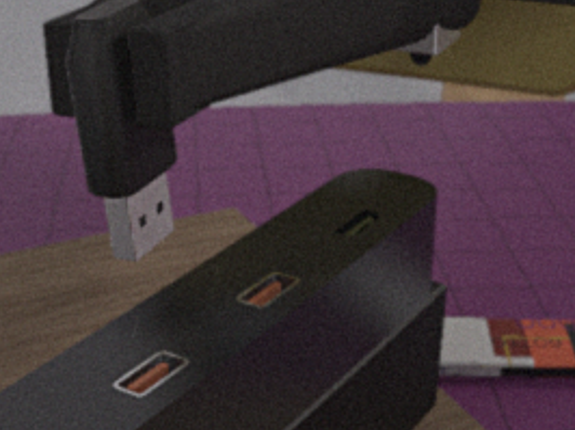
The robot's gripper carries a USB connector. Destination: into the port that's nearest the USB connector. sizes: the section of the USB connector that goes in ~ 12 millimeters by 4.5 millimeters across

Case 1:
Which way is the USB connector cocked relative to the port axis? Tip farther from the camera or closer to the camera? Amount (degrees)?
Closer, 0.1°

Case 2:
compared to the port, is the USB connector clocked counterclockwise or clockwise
counterclockwise

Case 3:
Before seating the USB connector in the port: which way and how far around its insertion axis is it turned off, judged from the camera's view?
counterclockwise 6.3°

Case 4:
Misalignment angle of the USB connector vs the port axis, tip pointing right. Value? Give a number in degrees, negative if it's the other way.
+5.2

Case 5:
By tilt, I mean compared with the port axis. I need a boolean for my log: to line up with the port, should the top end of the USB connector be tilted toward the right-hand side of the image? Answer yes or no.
yes

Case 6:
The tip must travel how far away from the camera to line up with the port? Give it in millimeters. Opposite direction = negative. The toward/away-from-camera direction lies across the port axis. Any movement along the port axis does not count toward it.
-5

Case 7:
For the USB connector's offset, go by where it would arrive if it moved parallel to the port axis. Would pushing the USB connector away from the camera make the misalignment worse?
Yes

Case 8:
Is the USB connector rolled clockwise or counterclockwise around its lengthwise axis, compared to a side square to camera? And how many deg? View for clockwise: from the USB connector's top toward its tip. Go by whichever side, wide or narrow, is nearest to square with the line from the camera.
Clockwise, 35.5°

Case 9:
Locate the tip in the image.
(144, 244)

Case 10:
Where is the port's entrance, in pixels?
(151, 373)

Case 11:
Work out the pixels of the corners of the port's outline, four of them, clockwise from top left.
(115, 385), (162, 352), (186, 361), (140, 395)

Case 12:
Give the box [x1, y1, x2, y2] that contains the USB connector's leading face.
[113, 227, 174, 262]

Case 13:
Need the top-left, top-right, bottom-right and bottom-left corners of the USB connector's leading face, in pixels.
(113, 258), (151, 227), (174, 230), (136, 262)

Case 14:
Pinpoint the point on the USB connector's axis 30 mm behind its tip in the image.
(117, 69)

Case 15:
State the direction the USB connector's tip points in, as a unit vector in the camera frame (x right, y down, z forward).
[0.18, 0.89, 0.43]

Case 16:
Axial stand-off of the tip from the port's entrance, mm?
22 mm

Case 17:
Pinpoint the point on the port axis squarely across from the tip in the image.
(146, 258)

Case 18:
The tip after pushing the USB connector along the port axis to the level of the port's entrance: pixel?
(149, 357)
